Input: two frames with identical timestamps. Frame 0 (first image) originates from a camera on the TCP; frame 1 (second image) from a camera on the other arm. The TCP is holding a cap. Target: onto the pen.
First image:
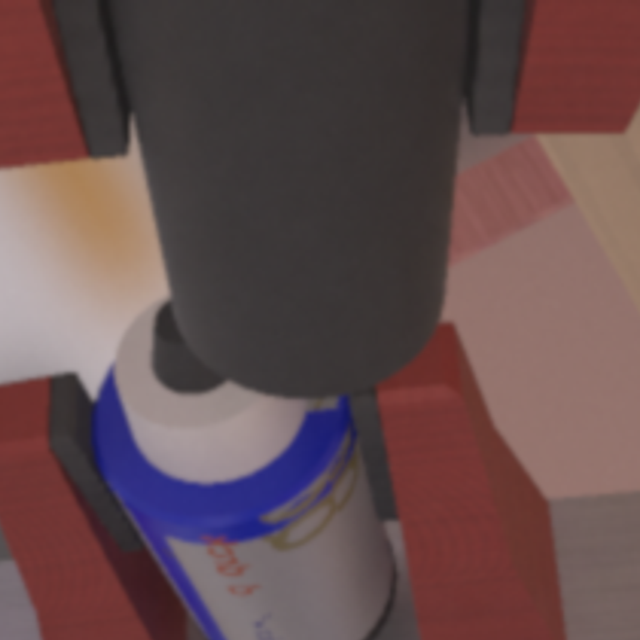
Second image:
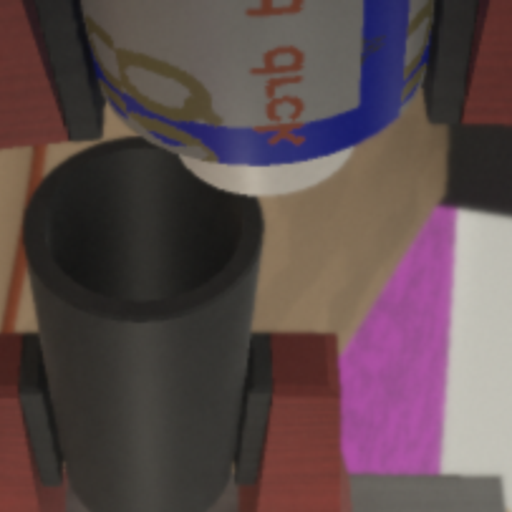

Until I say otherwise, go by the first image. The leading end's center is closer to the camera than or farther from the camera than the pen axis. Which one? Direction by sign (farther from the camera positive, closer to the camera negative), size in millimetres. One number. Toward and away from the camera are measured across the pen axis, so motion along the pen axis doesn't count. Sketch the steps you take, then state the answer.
The first image: leading end at (308, 288), pen at (182, 318)
The second image: leading end at (143, 220), pen at (267, 171)
Let g be the gap along the axis, d the offset away from the first image's camera, and s the offset to the right in the first image
s ≈ 9.3 mm
In the first image it looks -1.4 mm out along the axis: 0.61 g + 0.79 d - 0.06 s = -1.4
In the second image it looks 3.3 mm out along the axis: 0.66 g - 0.73 d - 0.18 s = 3.3
Solving: g = 3.4 mm, d = -3.7 mm
So: -3.7

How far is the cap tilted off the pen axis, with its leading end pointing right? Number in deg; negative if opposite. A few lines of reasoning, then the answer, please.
Leading end at (308, 288)
20 mm back along its center line: (296, 88)
If it were straight, that would be at (256, 94)
The difference has a component of 39.7 px right
At about 17.23 px/mm, that's 39.7 / 17.23 = 2.3 mm
Its back end leans asin(2.3 / 20) = 7° that way, so its leading end points left
So: -7

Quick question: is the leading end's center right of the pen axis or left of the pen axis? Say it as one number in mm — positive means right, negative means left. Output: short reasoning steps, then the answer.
Leading end at (308, 288), pen at (182, 318)
Gap along the axis ≈ 3.4 mm
Pushed straight on, it lands at (315, 315)
Its miss has a component of 127.5 px right
Scale that way ≈ 13.67 px/mm
Offset = 127.5 / 13.67 = 9.3 mm
So: 9.3
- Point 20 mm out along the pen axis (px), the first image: (107, 143)
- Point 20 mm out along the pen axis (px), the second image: (274, 315)
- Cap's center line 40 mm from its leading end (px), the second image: (148, 446)
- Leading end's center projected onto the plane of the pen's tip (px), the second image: (137, 192)
